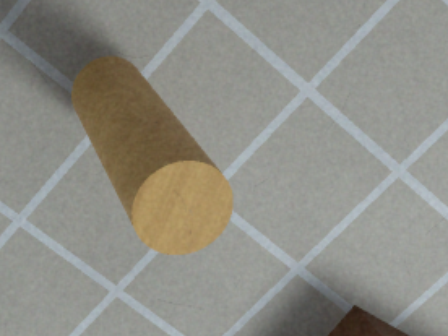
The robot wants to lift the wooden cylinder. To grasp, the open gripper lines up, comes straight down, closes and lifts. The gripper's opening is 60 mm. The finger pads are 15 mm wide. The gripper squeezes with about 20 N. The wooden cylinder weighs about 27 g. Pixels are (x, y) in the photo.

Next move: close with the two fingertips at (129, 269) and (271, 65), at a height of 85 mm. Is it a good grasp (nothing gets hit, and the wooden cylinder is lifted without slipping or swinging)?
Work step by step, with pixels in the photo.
Way in: clear.
The fingers overlap it by 18 mm from their tips.
Width at the pads: 24 mm
Once gripped, the pads press on it head-on.
Weight: about 27 g
Center of mass: (138, 141), 6 mm horizontally from the middle of where it's gripped
The pads can hold that.
Answer: Yes
